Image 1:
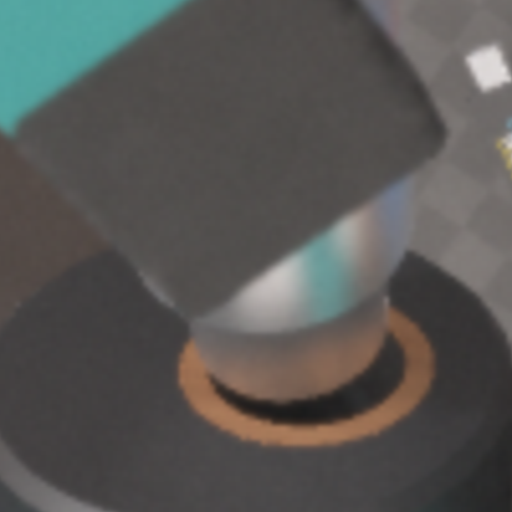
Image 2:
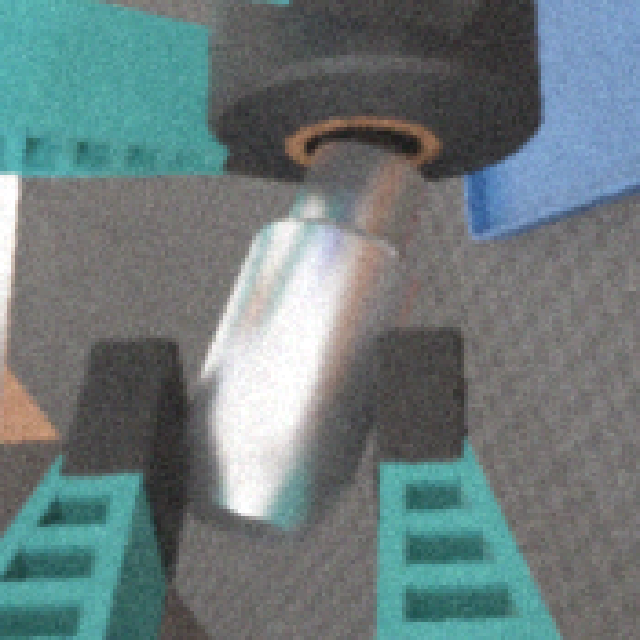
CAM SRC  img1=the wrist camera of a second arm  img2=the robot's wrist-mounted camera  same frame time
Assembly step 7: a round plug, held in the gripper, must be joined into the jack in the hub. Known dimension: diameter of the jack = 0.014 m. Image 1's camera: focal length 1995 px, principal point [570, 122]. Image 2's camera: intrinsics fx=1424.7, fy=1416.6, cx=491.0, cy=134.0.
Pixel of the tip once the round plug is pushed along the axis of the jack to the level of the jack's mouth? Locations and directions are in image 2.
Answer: [375, 144]

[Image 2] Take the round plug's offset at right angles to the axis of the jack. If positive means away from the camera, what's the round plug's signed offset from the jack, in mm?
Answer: -1 mm

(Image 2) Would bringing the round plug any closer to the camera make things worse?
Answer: Yes

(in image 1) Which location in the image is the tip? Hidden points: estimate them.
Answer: [293, 333]

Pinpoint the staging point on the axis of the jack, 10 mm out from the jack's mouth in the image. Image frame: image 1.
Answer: [305, 247]

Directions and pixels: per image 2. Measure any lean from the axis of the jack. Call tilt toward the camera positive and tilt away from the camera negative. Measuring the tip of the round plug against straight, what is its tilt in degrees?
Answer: -8°

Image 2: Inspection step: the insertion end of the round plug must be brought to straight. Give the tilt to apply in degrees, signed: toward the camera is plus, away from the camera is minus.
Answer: 8°

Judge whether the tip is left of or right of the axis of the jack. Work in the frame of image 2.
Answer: right

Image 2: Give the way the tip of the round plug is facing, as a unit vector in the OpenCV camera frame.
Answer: [0.27, -0.83, 0.49]

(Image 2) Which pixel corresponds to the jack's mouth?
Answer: [363, 147]

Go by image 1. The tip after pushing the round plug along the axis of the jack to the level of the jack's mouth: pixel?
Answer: [294, 353]

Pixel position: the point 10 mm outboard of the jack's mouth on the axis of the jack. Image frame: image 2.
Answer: [364, 228]

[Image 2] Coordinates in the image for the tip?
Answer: [375, 159]

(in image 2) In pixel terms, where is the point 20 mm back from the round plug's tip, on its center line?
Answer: [319, 312]

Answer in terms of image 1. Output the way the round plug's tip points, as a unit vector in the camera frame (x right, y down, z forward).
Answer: [-0.01, 0.64, 0.77]

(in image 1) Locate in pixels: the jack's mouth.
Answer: [307, 364]

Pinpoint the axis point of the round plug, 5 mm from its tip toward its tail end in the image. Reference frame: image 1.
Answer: [286, 292]
